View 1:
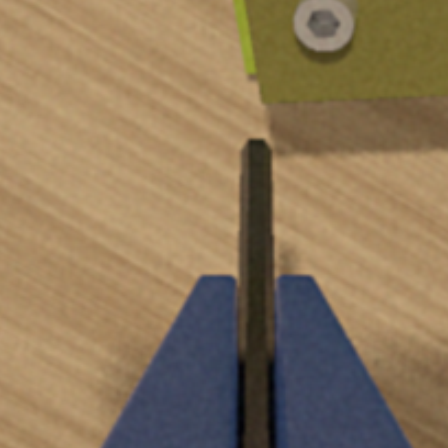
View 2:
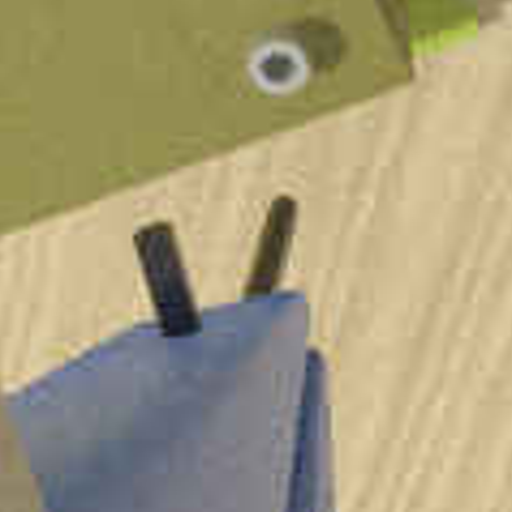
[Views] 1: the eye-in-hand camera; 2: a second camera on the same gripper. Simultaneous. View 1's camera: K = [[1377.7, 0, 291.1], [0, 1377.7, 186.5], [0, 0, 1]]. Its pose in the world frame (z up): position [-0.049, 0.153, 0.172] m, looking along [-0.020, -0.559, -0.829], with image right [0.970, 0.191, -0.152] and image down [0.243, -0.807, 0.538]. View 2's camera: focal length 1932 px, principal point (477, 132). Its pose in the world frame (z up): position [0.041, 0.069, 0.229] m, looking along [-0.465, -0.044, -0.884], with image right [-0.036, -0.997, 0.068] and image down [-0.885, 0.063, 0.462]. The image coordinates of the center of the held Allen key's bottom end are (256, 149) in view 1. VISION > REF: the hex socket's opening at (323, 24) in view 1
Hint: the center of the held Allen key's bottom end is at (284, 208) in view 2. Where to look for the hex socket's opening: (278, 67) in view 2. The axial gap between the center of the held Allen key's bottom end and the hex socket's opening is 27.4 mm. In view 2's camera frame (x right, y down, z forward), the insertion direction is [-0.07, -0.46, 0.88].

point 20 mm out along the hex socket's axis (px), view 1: (297, 110)
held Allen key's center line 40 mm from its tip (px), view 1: (256, 421)
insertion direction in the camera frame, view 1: [0.15, -0.54, 0.83]
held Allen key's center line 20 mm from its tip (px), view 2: (264, 284)
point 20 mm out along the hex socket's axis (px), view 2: (274, 150)
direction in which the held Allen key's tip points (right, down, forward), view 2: [0.00, -0.31, 0.95]
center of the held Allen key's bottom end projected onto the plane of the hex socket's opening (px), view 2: (289, 89)
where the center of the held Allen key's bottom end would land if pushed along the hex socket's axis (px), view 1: (297, 26)

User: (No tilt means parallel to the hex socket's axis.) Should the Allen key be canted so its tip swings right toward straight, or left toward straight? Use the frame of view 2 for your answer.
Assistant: Left

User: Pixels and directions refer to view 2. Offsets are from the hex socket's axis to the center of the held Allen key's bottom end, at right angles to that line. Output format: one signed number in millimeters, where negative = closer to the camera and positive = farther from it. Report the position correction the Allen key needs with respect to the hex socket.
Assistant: -2.6

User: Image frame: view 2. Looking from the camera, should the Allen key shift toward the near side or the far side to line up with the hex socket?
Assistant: Near side

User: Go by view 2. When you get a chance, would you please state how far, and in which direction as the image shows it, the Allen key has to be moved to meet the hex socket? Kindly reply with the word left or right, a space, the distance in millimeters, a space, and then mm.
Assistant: left 1.4 mm

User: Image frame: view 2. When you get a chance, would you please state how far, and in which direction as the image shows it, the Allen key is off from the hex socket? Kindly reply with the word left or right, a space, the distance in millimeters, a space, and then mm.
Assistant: right 1.4 mm

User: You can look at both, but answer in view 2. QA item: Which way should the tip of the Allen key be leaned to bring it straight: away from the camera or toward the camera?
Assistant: The tip should be leaned 9.0° toward the camera.

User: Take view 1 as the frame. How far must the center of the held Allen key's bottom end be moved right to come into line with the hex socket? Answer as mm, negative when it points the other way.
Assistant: 2.7

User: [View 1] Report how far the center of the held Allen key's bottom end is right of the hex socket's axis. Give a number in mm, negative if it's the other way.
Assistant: -2.7
